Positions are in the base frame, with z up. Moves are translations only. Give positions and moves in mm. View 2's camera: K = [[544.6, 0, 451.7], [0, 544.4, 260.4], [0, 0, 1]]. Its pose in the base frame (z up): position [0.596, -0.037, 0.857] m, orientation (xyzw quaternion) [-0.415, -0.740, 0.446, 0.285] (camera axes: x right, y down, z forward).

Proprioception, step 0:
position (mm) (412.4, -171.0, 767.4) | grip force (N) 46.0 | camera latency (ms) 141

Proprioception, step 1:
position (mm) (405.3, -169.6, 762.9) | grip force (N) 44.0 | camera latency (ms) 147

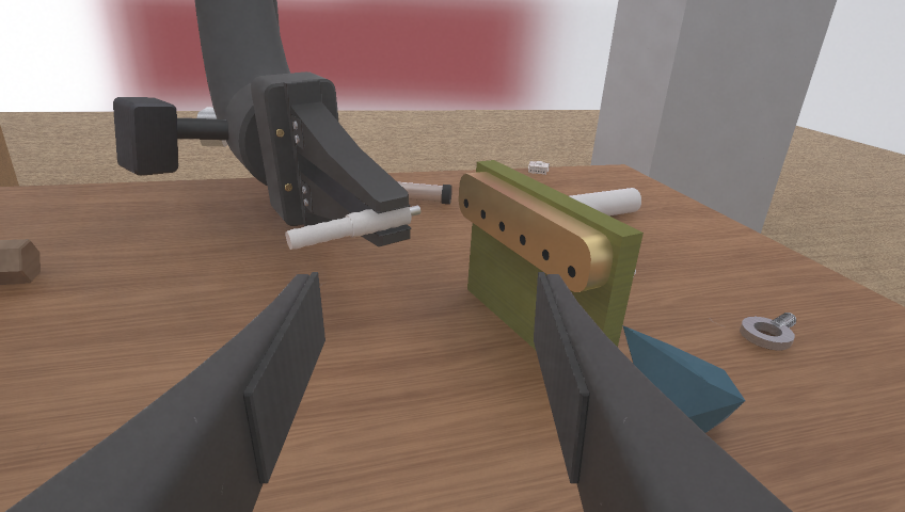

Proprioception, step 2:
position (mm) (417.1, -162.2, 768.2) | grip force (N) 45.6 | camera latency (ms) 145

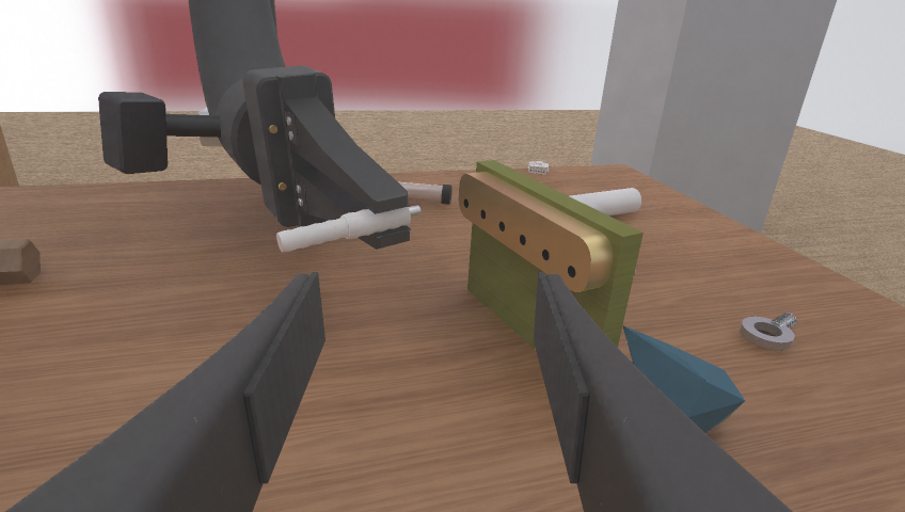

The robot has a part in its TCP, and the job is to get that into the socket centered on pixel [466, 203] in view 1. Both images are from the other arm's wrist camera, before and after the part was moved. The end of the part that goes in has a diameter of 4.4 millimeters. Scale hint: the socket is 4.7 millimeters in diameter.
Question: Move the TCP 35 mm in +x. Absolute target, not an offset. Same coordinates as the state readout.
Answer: (452.1, -162.2, 768.2)
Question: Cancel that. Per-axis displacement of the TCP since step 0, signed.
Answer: (4.7, 8.8, 0.8)
